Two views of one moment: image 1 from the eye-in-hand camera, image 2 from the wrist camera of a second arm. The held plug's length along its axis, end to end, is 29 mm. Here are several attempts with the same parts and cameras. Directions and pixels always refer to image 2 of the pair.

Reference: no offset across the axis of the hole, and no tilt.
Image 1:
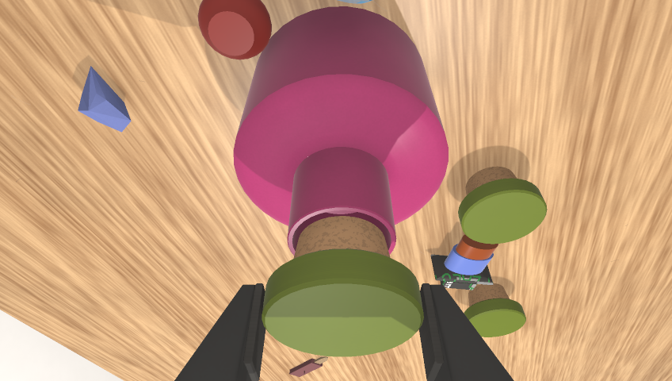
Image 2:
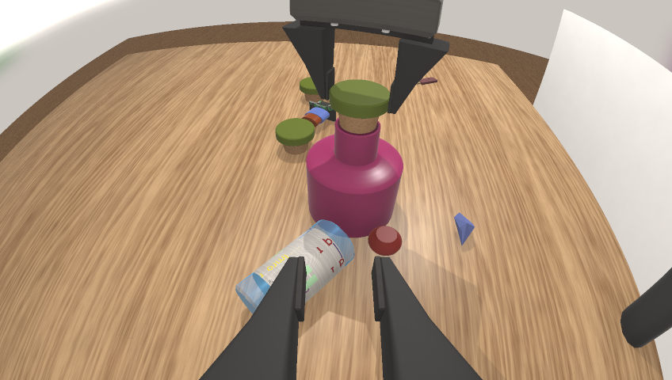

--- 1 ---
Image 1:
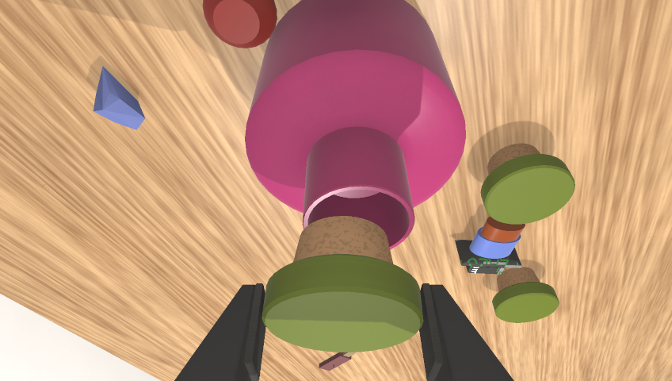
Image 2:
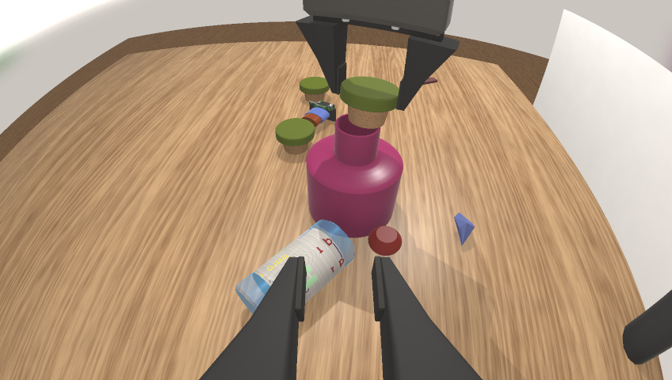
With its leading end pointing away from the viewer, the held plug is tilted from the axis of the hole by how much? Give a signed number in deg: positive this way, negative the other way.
-3
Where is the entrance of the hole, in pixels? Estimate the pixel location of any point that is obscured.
(357, 124)

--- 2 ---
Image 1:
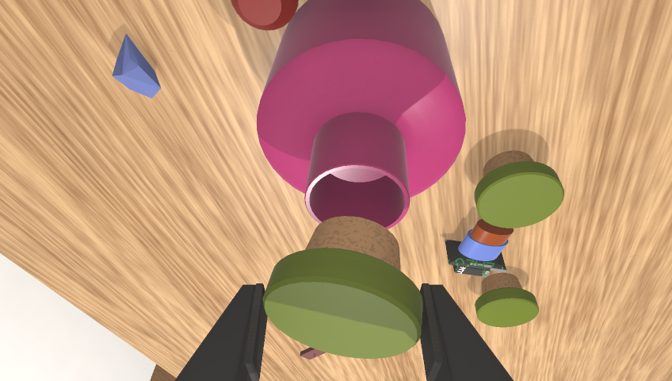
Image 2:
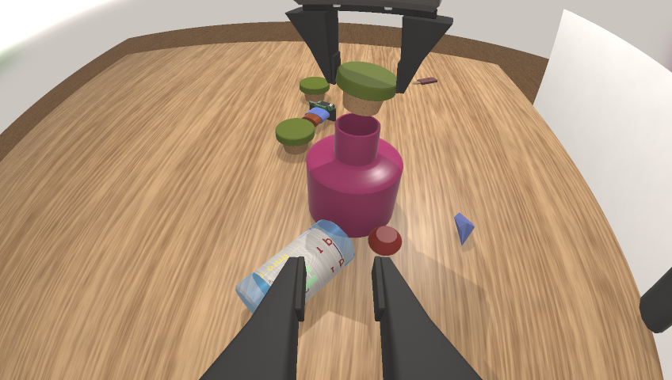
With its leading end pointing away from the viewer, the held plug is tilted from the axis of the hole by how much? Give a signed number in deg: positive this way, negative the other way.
1
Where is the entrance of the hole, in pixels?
(357, 124)

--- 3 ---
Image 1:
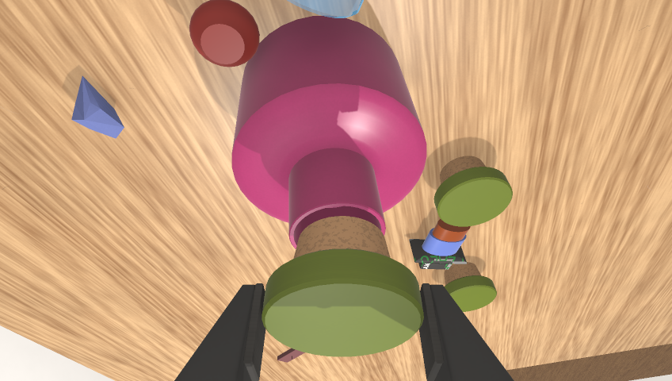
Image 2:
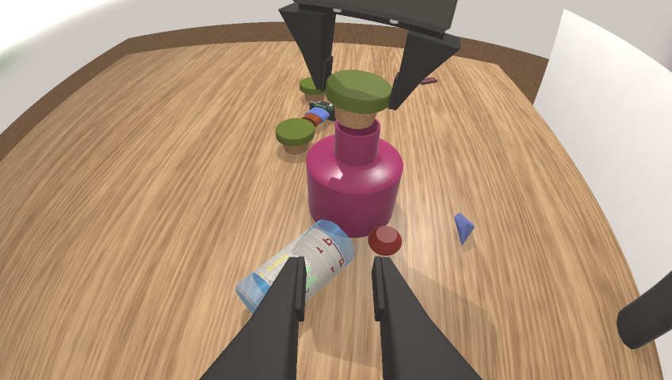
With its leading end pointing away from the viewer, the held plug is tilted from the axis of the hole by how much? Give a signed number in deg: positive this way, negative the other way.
3
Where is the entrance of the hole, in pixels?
(357, 124)
